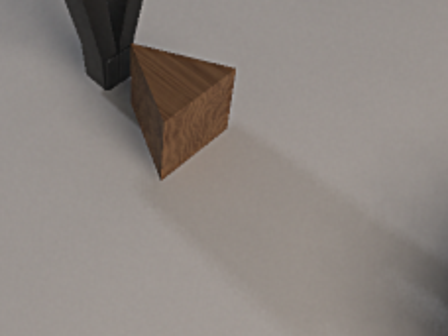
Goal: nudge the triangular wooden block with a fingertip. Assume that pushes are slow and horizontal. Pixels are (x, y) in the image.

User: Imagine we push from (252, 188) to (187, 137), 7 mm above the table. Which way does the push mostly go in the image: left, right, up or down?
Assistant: left

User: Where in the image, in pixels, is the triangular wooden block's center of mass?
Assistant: (174, 107)

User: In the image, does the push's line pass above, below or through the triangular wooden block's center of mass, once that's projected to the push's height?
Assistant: Through it

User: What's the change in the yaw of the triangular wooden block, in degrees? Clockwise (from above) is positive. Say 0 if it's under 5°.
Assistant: 0
